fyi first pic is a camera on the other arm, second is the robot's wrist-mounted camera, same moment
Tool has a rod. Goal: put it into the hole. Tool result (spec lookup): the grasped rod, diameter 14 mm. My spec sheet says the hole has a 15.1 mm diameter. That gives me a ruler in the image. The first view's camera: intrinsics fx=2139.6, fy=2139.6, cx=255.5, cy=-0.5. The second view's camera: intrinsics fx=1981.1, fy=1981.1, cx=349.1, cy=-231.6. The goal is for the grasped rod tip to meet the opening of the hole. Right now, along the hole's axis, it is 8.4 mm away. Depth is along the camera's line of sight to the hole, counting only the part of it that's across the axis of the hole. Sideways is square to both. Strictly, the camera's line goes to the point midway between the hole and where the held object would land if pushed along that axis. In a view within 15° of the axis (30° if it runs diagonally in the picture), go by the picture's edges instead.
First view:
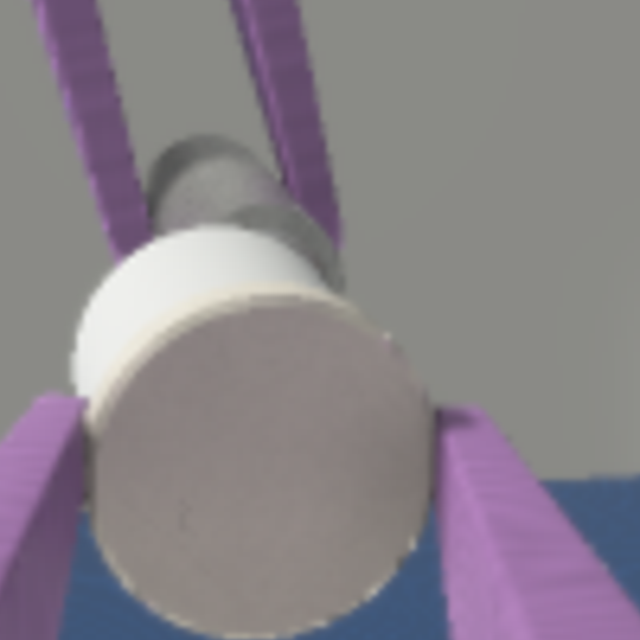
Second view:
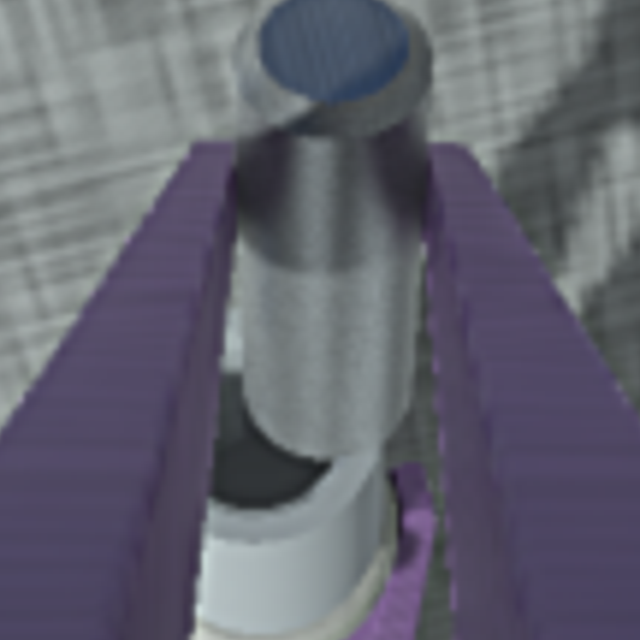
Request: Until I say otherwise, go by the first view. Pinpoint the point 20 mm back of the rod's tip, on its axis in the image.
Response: (234, 244)
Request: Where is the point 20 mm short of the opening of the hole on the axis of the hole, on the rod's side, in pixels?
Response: (176, 288)
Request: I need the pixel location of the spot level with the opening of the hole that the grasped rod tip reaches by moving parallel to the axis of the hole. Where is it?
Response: (284, 322)
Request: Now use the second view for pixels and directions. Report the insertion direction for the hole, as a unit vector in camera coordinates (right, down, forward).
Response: [0.01, 0.70, 0.72]
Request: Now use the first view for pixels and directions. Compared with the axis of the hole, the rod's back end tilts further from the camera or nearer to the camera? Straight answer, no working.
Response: Further
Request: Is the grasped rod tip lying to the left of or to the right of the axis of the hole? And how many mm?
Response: Right, 6.5 mm
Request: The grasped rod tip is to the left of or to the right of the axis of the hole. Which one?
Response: Right
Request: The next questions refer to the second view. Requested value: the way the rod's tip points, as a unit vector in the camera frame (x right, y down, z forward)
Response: [-0.02, 0.75, 0.66]
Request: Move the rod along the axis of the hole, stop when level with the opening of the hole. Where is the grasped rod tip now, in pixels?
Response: (329, 438)
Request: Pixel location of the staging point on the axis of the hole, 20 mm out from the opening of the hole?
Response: (246, 304)
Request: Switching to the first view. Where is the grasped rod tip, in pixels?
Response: (265, 291)
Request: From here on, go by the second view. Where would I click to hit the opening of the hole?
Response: (257, 420)
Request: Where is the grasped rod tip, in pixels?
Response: (327, 392)
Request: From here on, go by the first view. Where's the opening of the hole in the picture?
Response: (211, 360)
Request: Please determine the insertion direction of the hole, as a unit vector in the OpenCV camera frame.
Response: [0.18, 0.15, -0.97]
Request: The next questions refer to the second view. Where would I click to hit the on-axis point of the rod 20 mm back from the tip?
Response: (330, 249)
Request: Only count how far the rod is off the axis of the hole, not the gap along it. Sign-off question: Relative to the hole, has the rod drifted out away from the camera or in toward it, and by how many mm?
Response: In toward the camera, 2.2 mm
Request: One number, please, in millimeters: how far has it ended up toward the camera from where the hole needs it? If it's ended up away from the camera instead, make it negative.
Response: +2.2 mm
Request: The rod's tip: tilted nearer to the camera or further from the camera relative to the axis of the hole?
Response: Nearer
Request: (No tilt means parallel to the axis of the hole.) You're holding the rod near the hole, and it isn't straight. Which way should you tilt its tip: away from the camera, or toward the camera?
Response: away
